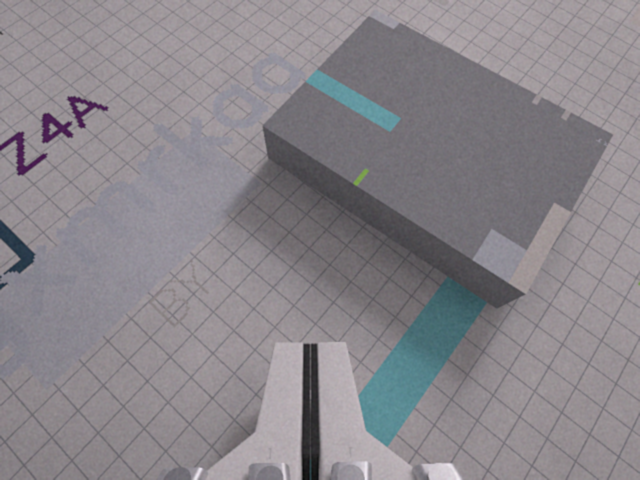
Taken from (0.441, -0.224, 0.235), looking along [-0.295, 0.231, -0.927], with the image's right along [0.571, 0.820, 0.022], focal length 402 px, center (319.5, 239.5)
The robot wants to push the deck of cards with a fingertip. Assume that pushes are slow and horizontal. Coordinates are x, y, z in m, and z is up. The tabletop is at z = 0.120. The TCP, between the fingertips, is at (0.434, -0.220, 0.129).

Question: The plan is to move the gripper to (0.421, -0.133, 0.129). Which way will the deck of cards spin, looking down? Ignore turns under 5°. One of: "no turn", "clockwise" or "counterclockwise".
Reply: counterclockwise

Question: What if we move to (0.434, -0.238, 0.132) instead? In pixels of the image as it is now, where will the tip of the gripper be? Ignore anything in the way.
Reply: (247, 412)
